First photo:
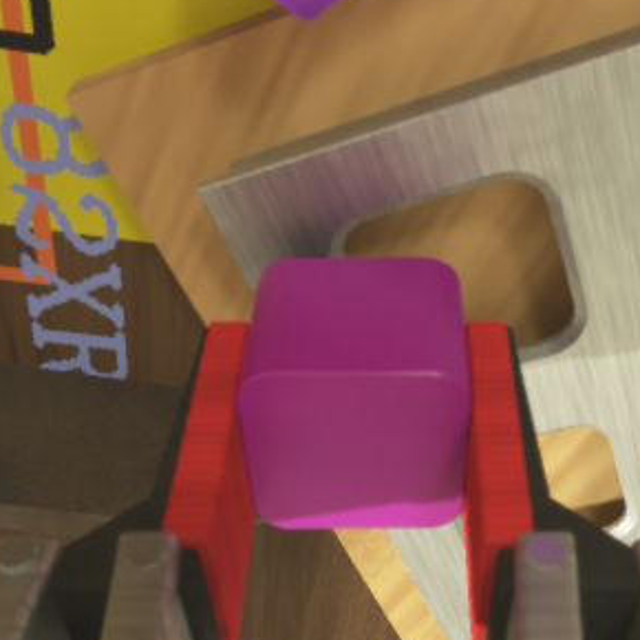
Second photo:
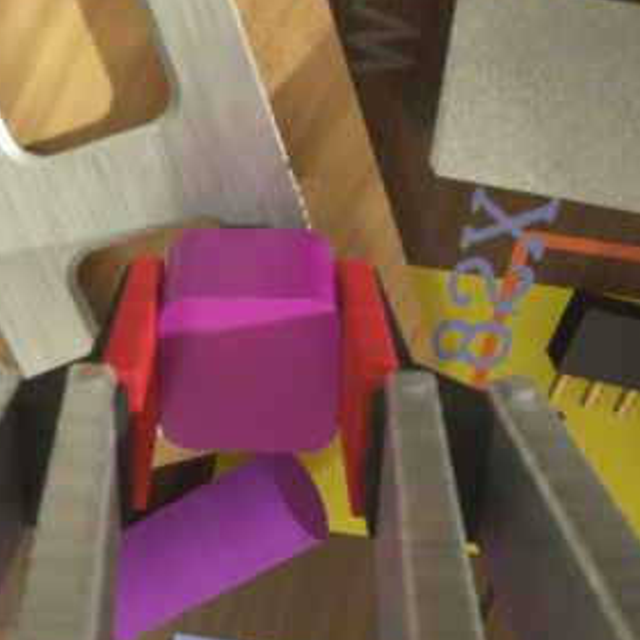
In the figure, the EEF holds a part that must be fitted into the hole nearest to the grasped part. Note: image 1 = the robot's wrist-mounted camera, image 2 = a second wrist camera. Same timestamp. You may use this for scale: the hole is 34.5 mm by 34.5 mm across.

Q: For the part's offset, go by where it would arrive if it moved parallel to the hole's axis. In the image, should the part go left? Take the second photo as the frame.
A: Yes
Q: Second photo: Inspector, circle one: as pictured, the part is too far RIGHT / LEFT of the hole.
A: Right
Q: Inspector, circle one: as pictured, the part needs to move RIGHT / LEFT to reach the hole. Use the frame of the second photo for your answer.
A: Left
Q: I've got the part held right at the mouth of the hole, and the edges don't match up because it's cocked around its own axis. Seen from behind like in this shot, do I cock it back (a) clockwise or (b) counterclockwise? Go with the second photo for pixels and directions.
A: b
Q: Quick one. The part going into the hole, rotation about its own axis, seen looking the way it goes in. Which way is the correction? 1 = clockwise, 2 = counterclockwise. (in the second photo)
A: 2
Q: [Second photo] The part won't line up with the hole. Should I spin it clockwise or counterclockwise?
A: Spin it 19° counterclockwise.
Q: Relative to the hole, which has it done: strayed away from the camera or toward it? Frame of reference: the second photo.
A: toward
